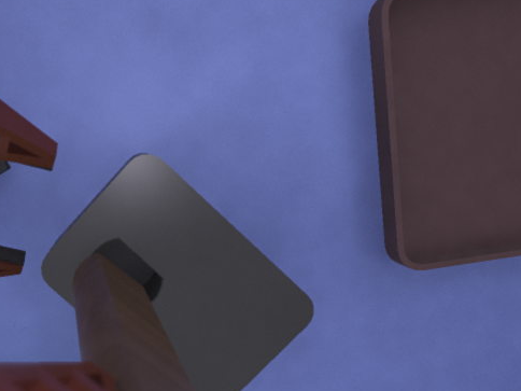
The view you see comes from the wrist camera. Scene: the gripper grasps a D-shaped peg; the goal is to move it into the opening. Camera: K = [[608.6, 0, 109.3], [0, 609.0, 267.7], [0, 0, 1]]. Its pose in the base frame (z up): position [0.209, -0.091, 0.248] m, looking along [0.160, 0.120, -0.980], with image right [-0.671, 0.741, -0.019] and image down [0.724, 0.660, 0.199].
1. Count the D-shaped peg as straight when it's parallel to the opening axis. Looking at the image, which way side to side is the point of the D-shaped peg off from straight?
Left
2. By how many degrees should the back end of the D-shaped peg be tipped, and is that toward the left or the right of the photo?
6.5°, toward the left.
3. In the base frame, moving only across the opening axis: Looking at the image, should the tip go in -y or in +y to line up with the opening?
+y
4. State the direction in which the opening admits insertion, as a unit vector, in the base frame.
[0.00, 0.00, -1.00]
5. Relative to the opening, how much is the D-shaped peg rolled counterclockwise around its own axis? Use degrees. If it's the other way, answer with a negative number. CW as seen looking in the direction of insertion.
3.2
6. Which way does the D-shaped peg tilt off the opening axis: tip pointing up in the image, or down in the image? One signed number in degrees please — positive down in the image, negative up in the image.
-4.2
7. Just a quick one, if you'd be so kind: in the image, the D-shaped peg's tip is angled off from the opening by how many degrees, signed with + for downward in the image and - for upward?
-4.2°
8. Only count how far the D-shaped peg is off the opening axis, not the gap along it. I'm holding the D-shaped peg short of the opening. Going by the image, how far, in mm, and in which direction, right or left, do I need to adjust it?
6 mm, right
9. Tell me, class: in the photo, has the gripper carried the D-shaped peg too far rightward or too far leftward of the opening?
It has carried it too far leftward.
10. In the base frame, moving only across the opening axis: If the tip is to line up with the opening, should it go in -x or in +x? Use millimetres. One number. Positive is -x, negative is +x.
4
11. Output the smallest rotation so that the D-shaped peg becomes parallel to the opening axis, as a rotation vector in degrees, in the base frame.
[8, 1, 0]
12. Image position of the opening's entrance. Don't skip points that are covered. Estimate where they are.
(124, 276)
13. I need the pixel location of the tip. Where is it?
(107, 284)
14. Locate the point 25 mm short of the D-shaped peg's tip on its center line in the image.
(115, 308)
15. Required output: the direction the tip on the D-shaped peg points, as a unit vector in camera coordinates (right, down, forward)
[-0.10, -0.27, 0.96]
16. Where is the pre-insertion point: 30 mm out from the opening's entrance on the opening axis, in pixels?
(124, 296)
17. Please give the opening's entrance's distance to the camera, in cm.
22.1 cm
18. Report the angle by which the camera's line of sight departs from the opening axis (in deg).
12.3
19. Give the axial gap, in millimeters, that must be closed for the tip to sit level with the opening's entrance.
Hard to tell from nearly end-on: about 8 to 31 mm. A side view would settle it.
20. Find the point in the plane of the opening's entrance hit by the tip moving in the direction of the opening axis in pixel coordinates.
(108, 275)
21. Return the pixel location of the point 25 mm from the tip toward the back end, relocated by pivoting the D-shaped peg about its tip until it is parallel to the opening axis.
(105, 303)
